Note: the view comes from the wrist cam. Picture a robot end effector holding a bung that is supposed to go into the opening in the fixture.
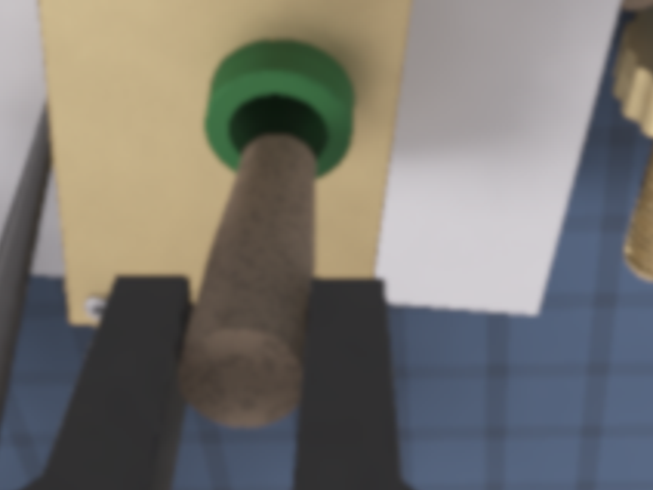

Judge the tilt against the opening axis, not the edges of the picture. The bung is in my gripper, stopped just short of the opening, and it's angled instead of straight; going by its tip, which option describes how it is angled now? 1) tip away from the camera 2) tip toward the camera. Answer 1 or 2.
1

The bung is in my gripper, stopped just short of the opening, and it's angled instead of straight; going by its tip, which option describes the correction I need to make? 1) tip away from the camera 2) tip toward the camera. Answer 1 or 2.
2

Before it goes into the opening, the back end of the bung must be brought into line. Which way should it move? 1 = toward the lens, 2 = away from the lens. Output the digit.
2

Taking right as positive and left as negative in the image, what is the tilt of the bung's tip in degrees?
2°

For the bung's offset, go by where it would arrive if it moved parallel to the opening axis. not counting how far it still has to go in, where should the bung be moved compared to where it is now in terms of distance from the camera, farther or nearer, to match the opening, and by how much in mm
nearer, 3.7 mm

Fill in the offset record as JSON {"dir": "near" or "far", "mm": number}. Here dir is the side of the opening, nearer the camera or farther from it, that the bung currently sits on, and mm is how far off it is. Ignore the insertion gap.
{"dir": "far", "mm": 3.7}

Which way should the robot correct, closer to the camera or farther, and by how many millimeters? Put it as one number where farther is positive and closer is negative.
-3.7 mm
